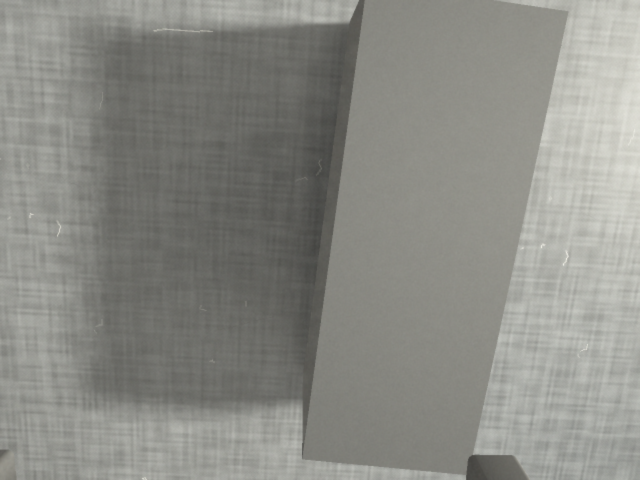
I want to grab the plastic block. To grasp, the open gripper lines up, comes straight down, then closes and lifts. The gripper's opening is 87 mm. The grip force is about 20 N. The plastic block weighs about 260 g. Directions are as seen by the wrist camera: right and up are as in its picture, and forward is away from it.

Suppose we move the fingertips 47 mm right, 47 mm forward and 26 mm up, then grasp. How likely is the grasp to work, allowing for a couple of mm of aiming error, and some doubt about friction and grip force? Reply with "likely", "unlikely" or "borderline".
likely
